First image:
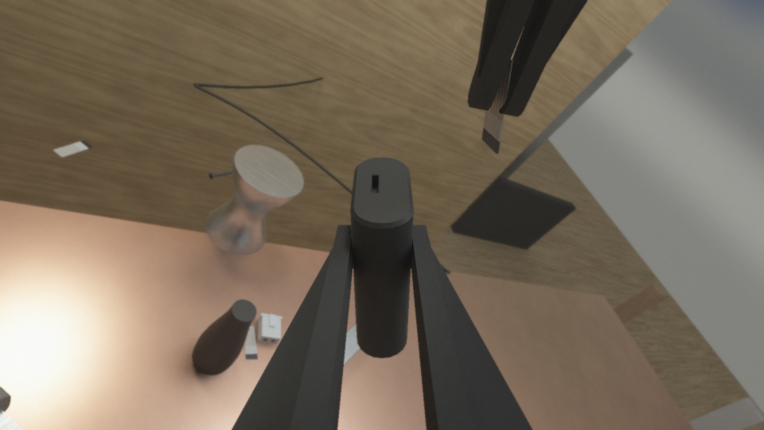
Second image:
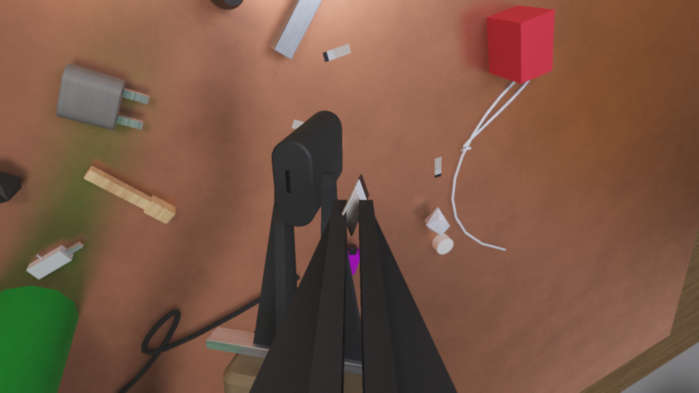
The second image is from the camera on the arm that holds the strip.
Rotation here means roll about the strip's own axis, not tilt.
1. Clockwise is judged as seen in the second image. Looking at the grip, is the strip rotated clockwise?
No
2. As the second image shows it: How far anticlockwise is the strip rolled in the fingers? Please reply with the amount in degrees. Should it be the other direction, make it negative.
19
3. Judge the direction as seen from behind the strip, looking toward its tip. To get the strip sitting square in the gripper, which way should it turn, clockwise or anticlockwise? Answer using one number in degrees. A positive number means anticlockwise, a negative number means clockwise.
-19
